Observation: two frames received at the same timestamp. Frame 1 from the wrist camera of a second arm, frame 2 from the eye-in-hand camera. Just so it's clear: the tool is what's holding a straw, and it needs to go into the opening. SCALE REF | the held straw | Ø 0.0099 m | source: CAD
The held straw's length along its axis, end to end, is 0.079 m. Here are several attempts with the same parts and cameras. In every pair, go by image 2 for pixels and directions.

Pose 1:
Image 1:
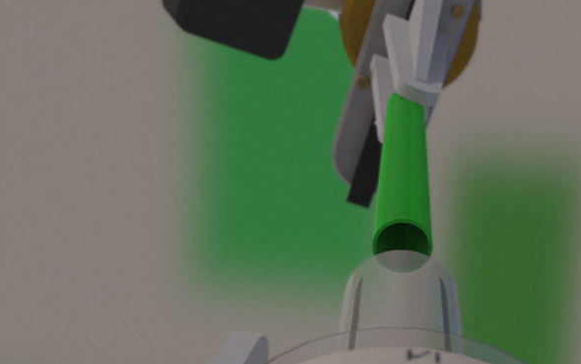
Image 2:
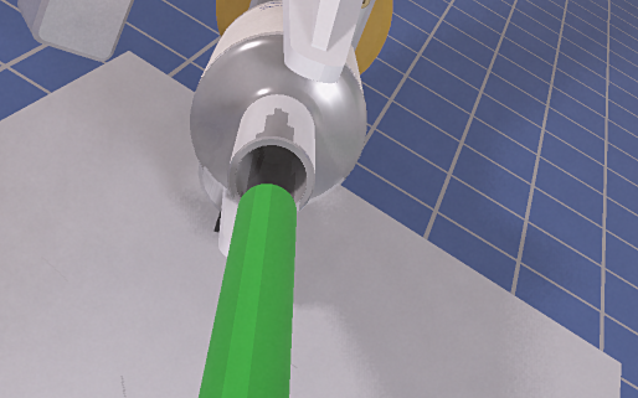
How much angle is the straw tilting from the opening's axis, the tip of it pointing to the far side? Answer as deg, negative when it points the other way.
0.0

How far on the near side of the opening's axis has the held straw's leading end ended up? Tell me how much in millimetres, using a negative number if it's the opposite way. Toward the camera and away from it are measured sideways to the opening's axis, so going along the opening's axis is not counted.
0.0
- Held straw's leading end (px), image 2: (266, 212)
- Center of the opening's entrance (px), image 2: (270, 180)
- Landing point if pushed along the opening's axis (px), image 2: (270, 180)

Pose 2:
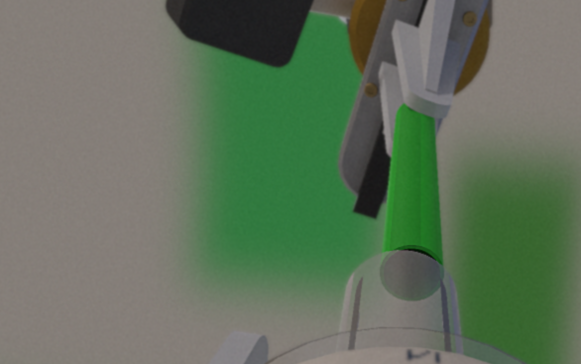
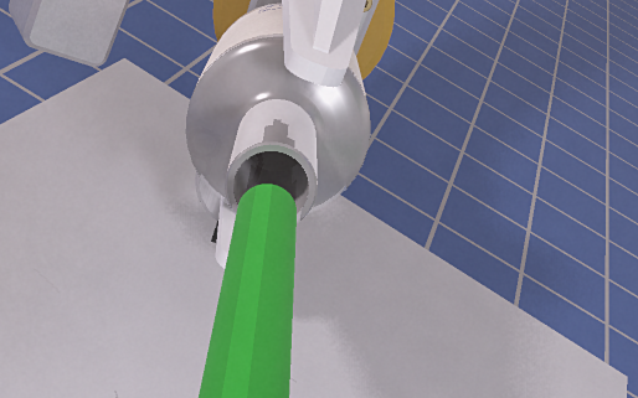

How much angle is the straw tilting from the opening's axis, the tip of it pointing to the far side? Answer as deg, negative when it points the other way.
-0.7

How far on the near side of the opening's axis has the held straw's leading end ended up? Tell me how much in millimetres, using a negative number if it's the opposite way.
-1.6
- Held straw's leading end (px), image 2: (267, 212)
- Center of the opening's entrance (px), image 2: (270, 188)
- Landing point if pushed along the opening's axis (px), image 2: (268, 196)

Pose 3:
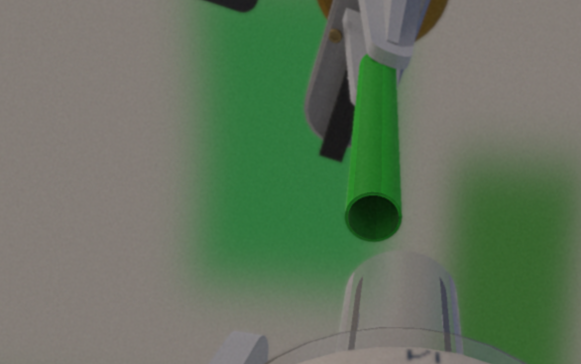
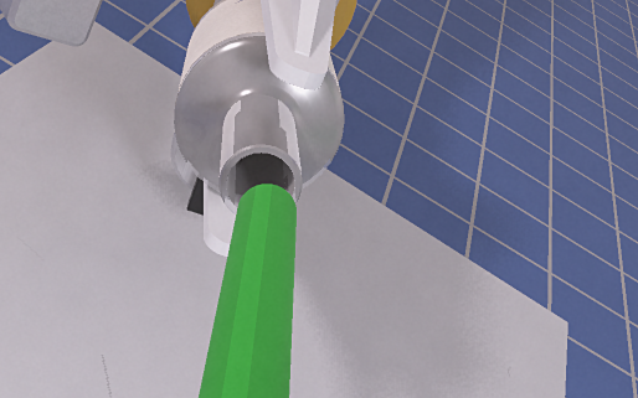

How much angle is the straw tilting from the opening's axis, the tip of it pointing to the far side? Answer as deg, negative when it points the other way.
3.8

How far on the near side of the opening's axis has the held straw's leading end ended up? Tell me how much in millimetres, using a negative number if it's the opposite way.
5.2
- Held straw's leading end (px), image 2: (267, 212)
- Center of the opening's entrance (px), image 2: (260, 185)
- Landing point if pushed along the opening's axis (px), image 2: (264, 159)

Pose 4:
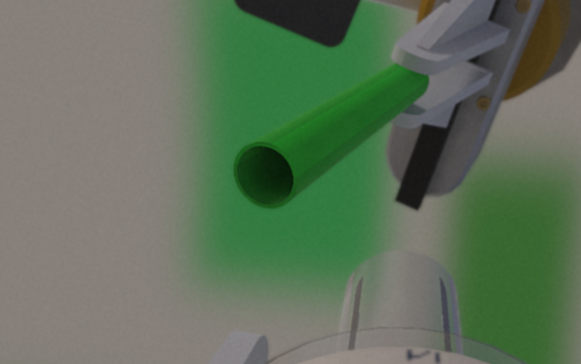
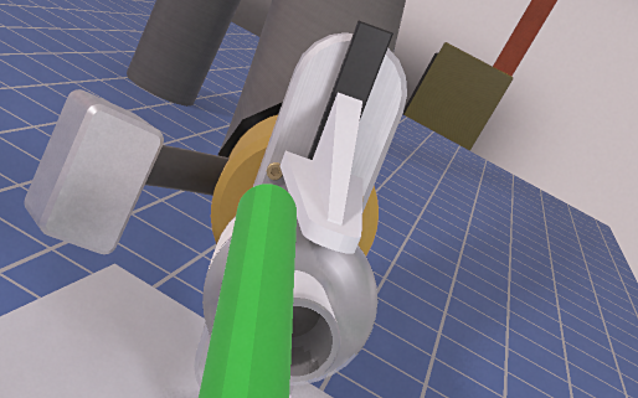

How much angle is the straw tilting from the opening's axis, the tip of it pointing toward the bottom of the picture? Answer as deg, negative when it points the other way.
-15.2

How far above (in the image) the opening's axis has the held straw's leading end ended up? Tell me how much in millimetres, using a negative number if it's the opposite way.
24.1
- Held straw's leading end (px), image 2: (267, 212)
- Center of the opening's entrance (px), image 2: (296, 341)
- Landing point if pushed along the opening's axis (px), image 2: (266, 207)
